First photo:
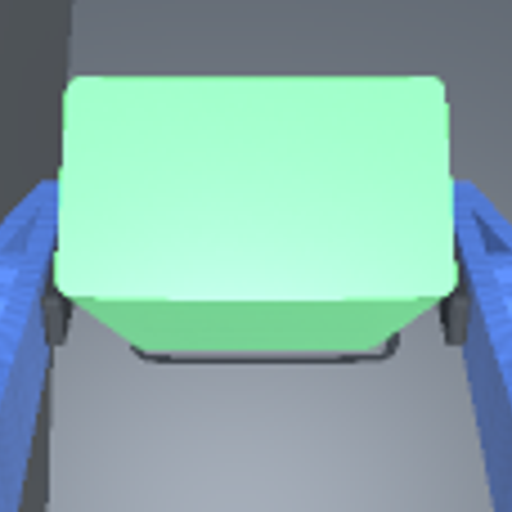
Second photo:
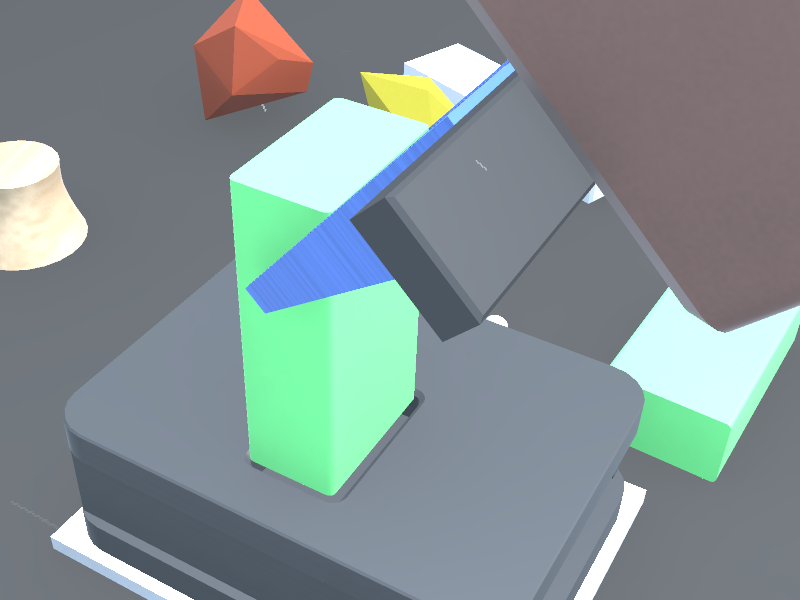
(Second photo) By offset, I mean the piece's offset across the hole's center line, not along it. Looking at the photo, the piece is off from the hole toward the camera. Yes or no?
Yes
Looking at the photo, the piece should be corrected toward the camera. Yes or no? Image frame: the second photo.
No
